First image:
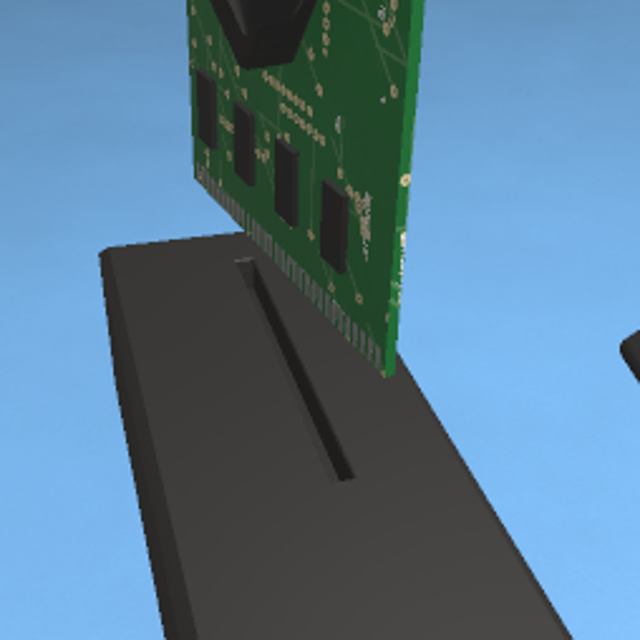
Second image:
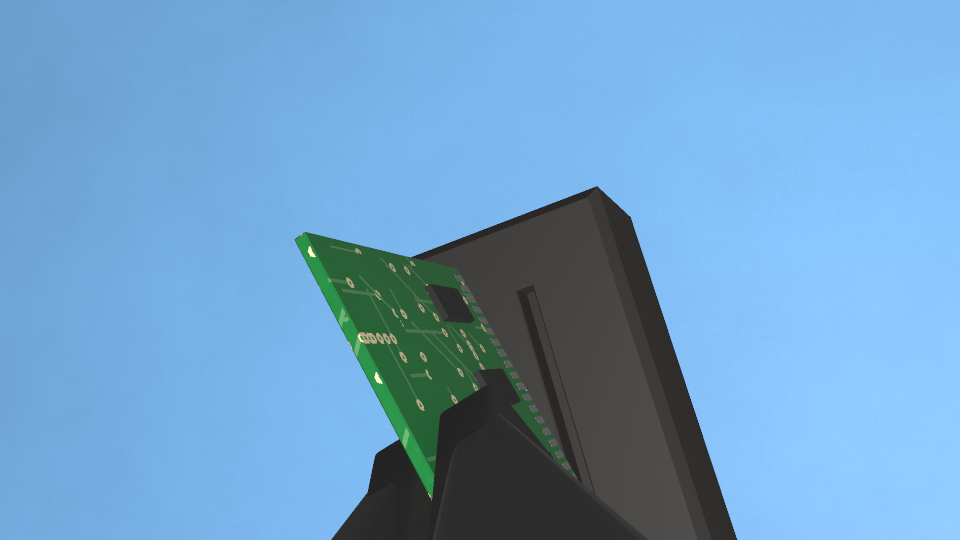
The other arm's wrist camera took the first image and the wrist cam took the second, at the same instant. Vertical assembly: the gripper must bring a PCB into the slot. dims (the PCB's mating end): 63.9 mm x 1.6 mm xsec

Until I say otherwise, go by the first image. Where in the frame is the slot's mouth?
(286, 352)
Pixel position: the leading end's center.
(281, 264)
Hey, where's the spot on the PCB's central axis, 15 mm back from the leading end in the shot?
(281, 173)
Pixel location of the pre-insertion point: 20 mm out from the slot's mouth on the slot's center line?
(282, 233)
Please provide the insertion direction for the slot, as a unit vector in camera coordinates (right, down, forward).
[0.00, 0.84, 0.54]
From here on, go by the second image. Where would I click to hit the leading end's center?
(552, 443)
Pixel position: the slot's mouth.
(577, 470)
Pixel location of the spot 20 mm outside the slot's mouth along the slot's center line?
(543, 478)
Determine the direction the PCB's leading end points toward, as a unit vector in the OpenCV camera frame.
[0.32, 0.08, 0.94]
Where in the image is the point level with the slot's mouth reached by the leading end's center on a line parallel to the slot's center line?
(573, 440)
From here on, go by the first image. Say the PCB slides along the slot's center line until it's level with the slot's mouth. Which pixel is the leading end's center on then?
(283, 336)
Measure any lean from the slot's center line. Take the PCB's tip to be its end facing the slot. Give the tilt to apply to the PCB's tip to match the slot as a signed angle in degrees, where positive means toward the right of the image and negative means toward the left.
+2°
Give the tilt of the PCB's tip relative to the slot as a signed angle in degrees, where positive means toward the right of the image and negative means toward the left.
-2°
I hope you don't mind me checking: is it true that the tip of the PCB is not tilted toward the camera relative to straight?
Yes
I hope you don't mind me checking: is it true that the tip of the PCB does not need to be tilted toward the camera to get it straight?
No
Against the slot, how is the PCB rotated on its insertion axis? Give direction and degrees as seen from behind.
Anticlockwise 13°
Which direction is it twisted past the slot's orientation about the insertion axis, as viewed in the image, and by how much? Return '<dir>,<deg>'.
counterclockwise,13
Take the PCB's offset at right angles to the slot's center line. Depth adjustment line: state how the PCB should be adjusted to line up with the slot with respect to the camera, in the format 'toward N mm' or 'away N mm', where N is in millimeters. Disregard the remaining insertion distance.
toward 4.9 mm
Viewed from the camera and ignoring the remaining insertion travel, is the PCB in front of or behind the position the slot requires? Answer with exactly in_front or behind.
behind
